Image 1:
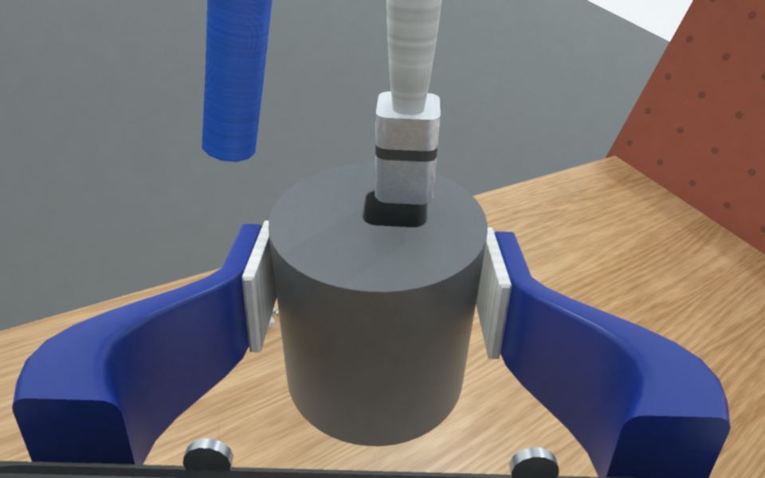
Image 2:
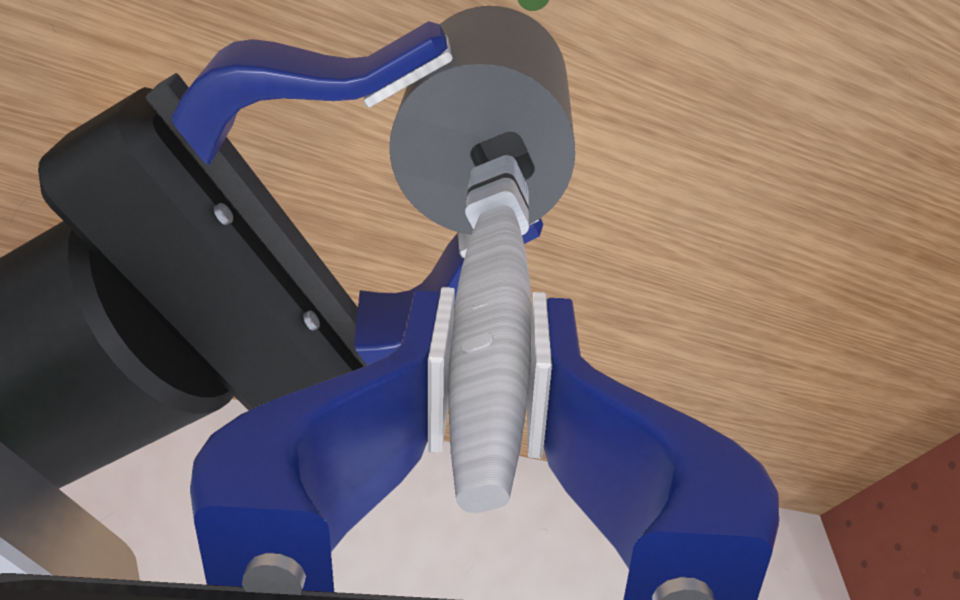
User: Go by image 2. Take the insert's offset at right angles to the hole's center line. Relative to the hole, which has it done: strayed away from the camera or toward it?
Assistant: away
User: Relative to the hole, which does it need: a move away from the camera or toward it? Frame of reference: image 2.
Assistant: toward
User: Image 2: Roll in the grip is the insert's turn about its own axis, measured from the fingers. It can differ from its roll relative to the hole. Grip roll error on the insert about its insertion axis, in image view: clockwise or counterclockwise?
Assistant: counterclockwise
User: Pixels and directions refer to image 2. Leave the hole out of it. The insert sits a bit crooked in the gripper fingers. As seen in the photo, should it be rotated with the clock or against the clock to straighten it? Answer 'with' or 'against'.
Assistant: with
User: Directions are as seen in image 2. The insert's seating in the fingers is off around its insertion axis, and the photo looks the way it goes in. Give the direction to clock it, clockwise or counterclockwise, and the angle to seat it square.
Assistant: clockwise, 27°
